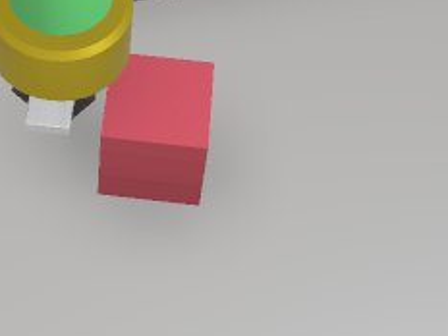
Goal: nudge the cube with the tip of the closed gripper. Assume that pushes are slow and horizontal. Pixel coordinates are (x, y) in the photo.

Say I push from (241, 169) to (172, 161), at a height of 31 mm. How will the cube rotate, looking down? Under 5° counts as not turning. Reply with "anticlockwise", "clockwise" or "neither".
clockwise
